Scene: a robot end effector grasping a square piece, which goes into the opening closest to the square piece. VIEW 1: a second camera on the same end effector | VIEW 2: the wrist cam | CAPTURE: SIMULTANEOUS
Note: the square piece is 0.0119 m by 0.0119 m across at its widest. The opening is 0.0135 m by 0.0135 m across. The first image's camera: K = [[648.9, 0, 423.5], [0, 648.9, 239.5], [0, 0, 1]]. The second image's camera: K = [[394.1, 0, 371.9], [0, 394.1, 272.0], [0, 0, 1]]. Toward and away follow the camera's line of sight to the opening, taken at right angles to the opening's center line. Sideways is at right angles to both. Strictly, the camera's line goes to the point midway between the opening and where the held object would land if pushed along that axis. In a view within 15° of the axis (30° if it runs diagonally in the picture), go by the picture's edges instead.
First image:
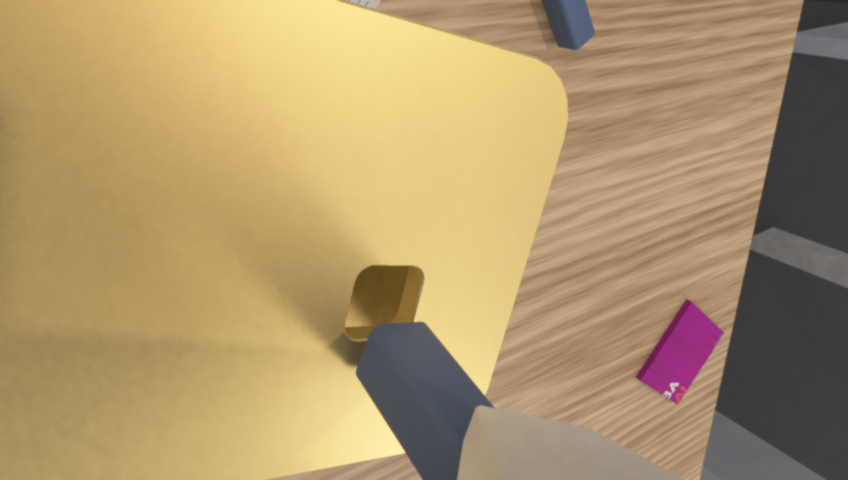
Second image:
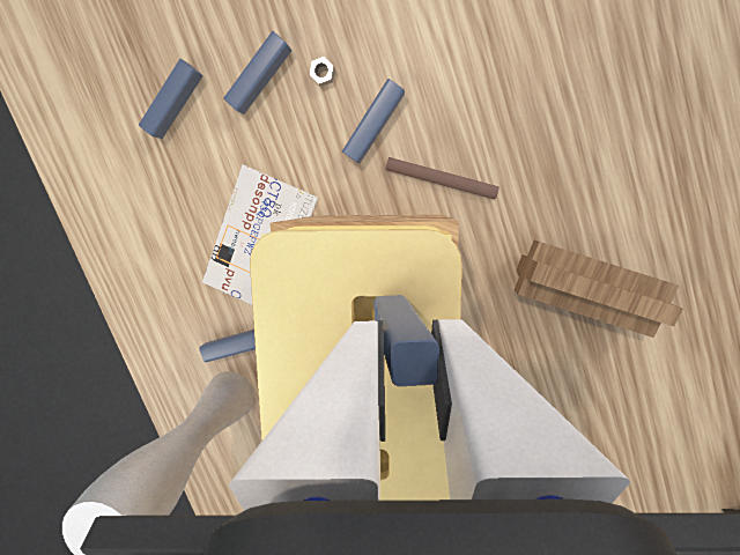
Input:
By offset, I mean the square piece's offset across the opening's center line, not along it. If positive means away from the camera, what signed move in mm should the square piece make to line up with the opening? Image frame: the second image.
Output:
+4.1 mm

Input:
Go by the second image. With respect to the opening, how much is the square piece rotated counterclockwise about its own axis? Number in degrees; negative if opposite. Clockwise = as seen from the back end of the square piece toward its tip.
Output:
0.8

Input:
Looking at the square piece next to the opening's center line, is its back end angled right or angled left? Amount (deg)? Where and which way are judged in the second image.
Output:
Right, 10.1°

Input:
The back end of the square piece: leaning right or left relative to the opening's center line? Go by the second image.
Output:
Right

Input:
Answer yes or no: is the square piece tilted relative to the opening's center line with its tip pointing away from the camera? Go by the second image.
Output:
Yes

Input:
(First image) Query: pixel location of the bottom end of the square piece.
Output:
(390, 348)

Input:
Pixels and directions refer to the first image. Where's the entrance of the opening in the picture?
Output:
(385, 303)

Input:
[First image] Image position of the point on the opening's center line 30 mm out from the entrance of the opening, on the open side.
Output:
(496, 398)

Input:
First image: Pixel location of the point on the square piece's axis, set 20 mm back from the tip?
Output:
(451, 433)

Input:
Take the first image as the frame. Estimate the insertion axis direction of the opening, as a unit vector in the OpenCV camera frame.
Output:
[-0.55, -0.36, 0.76]

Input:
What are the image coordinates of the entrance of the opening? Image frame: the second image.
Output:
(370, 314)

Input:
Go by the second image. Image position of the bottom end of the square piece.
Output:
(390, 311)

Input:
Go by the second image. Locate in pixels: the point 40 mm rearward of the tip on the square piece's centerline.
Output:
(409, 351)

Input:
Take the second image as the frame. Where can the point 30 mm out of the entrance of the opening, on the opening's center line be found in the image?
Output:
(358, 342)

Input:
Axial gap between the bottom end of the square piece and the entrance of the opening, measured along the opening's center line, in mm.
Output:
2.1 mm

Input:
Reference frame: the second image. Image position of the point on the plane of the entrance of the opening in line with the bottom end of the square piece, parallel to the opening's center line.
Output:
(390, 309)

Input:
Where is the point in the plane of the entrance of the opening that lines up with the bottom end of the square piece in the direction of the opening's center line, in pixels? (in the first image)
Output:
(384, 343)
